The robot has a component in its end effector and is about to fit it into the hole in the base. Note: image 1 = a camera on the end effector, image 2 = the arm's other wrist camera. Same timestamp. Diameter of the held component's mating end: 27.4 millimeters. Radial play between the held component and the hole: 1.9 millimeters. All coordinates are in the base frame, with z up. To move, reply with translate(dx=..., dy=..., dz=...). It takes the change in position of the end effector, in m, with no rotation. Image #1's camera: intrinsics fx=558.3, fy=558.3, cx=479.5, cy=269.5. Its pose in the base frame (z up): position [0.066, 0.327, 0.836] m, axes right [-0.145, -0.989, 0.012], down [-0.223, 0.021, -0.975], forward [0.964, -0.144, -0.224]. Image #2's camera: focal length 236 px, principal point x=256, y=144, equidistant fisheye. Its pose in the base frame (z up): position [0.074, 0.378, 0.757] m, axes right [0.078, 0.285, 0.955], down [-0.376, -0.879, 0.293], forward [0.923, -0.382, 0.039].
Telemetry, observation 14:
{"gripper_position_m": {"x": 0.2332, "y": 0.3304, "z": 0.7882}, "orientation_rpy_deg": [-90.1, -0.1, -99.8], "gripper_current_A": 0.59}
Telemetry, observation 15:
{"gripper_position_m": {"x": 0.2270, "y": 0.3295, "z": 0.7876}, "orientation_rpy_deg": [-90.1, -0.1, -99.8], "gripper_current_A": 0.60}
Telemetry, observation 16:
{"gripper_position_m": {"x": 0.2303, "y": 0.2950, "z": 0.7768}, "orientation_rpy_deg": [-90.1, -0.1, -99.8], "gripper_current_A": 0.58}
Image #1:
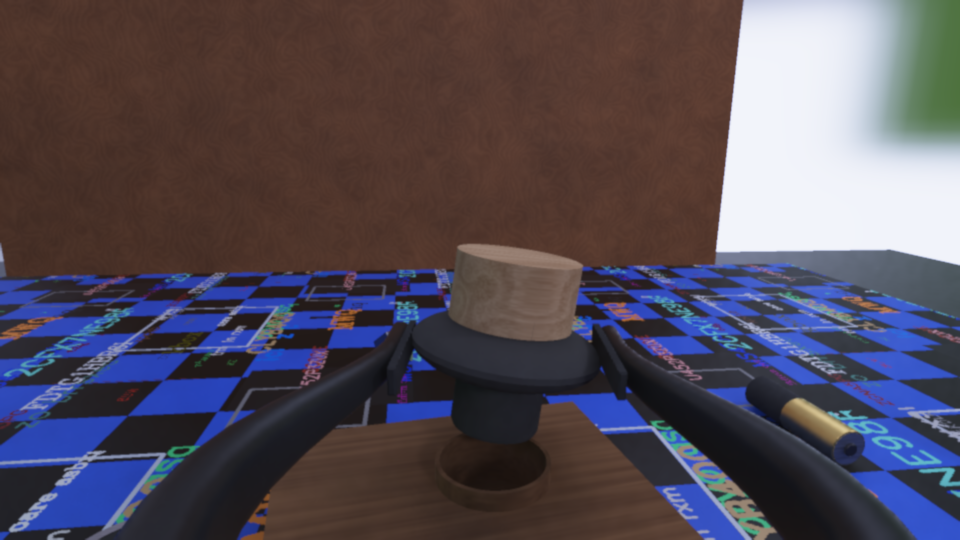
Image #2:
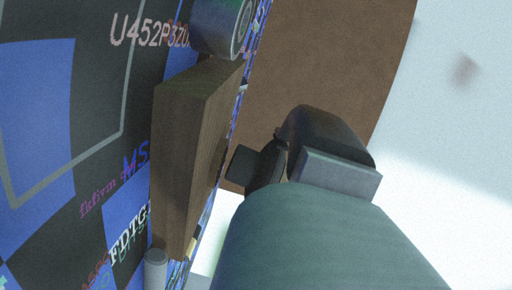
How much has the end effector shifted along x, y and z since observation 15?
{"x": 0.0033, "y": -0.0345, "z": -0.0108}
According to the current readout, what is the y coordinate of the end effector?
0.2950
